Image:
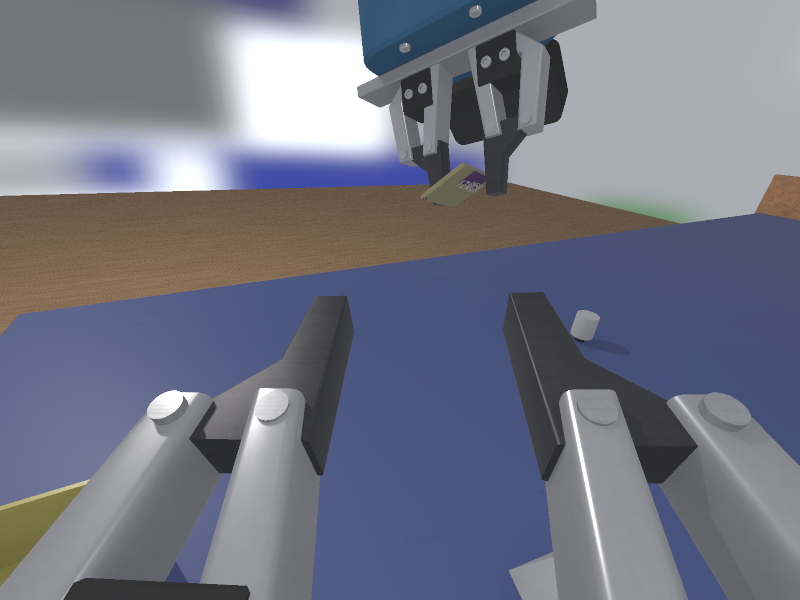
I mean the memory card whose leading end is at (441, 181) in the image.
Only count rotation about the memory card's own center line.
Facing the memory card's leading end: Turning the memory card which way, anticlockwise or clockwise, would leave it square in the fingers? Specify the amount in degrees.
clockwise, 25°
